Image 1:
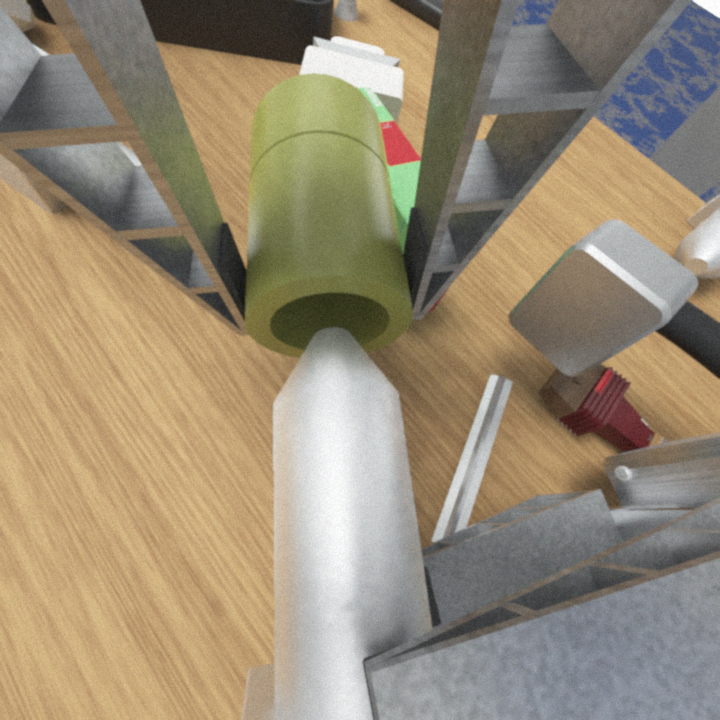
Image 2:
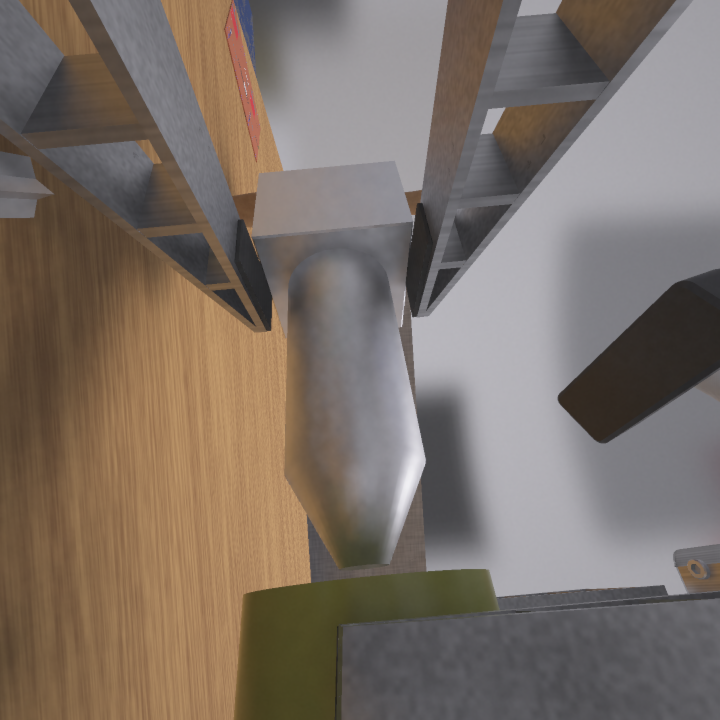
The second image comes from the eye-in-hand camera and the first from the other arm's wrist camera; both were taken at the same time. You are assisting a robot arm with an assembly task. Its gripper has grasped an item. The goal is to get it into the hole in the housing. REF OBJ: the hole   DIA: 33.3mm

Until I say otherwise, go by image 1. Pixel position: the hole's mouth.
(330, 326)
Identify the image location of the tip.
(332, 336)
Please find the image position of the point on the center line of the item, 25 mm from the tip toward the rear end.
(338, 424)
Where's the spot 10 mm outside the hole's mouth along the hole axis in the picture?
(332, 359)
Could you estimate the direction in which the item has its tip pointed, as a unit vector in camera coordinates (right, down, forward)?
[-0.09, -0.92, 0.37]
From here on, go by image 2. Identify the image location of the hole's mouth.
(367, 584)
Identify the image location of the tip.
(364, 567)
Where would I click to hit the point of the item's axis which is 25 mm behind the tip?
(353, 446)
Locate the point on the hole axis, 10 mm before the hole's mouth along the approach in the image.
(361, 528)
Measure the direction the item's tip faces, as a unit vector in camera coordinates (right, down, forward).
[0.09, 0.83, -0.56]
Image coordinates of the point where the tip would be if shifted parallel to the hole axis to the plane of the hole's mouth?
(365, 584)
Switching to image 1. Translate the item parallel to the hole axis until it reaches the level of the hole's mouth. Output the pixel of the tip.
(331, 326)
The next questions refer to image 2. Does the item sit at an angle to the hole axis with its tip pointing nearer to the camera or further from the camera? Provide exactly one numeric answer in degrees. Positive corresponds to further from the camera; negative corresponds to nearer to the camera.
0.1
